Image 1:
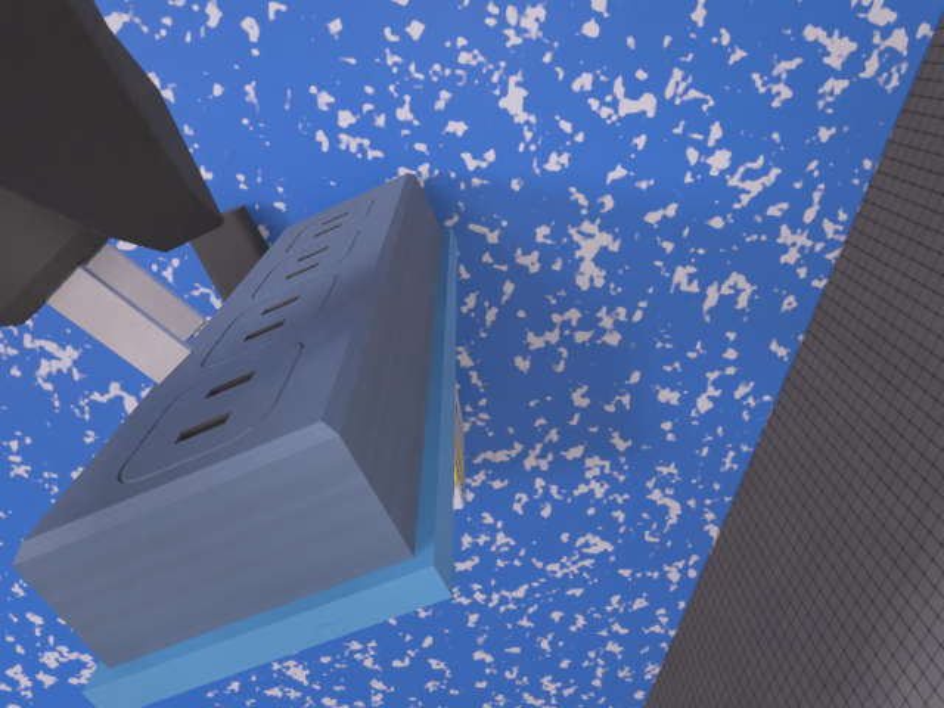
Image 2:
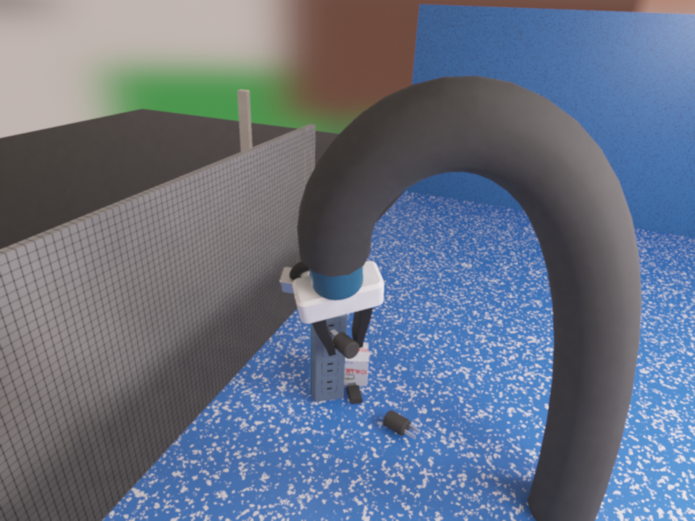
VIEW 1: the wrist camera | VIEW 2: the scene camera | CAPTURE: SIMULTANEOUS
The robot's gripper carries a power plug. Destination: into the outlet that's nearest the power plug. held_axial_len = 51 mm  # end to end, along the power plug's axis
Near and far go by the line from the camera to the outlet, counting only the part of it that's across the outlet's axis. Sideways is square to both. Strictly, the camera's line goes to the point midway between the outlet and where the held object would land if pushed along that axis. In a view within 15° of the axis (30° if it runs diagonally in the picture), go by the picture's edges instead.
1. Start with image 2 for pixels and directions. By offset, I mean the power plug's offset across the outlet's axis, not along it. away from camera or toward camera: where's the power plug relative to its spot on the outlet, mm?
away from camera, 1.9 mm

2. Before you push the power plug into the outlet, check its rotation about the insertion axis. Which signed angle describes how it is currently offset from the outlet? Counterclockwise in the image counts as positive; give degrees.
+11°

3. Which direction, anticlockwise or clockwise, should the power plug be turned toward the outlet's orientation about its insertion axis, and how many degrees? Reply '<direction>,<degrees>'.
clockwise,11

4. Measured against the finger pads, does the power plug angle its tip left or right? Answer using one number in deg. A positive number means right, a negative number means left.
-19

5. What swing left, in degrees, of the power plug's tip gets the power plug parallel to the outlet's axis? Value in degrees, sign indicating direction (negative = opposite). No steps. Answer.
-19
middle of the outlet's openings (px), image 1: (217, 404)
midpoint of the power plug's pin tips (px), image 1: (186, 350)
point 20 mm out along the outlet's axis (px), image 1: (136, 286)
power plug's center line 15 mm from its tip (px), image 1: (93, 280)
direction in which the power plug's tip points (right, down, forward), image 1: [0.66, 0.63, 0.41]
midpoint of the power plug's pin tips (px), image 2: (332, 334)
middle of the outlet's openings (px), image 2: (331, 329)
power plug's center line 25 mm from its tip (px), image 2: (342, 342)
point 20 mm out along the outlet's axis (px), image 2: (334, 337)
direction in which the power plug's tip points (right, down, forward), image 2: [-0.53, -0.32, 0.78]
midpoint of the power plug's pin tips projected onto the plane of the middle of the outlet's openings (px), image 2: (331, 330)
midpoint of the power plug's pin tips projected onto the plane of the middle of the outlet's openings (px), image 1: (219, 399)

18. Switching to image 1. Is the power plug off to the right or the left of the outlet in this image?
The right

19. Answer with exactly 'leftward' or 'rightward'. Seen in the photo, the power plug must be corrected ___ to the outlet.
leftward

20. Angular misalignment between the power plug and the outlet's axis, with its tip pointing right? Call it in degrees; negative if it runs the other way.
18

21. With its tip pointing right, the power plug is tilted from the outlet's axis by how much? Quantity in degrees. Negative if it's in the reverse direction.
18

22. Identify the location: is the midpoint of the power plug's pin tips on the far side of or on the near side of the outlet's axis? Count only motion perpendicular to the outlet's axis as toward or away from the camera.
far side
